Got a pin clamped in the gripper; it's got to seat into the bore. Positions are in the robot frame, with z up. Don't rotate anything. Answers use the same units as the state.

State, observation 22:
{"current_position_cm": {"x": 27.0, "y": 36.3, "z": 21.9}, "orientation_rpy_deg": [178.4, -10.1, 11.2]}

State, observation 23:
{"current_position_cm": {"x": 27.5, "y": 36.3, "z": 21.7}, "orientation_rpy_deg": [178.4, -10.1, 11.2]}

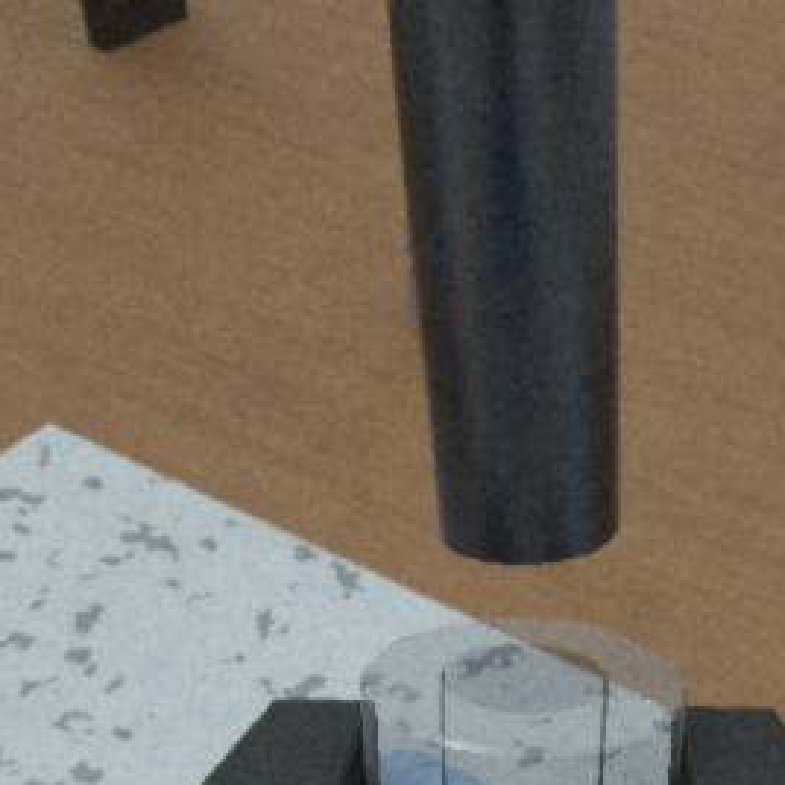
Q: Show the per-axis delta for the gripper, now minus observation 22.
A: {"x": 0.5, "y": 0.0, "z": -0.2}
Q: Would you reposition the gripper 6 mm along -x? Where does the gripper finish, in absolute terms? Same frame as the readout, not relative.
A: {"x": 26.9, "y": 36.3, "z": 21.7}
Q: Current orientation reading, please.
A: [178.4, -10.1, 11.2]
